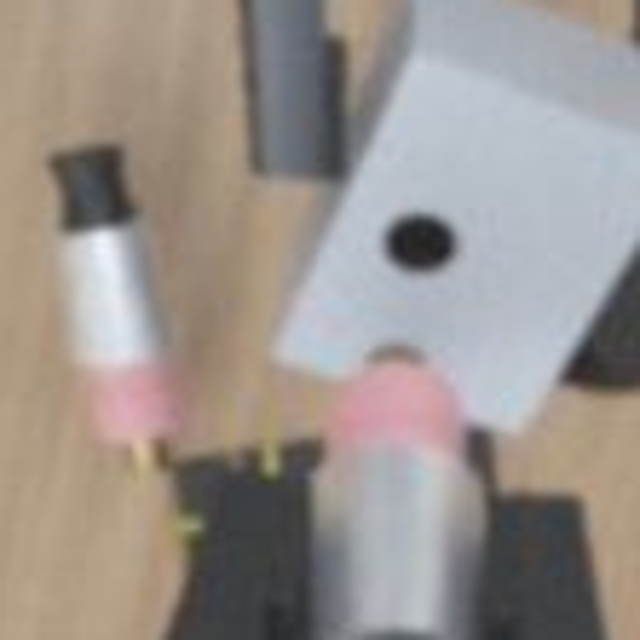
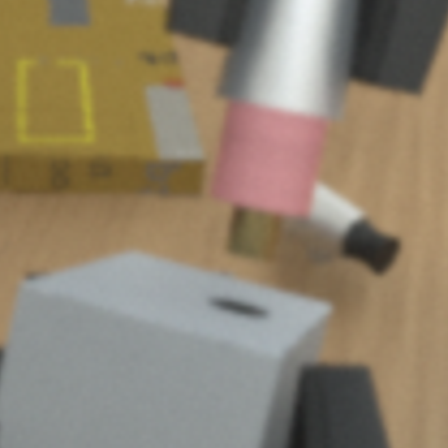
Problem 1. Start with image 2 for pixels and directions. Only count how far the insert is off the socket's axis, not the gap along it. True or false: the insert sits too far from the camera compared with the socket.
True
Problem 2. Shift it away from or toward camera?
Toward
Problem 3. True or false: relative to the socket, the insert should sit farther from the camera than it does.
False
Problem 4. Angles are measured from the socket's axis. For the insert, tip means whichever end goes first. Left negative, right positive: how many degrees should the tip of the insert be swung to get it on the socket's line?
-2°
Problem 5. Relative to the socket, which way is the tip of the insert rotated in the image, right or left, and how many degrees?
Right, 2 degrees
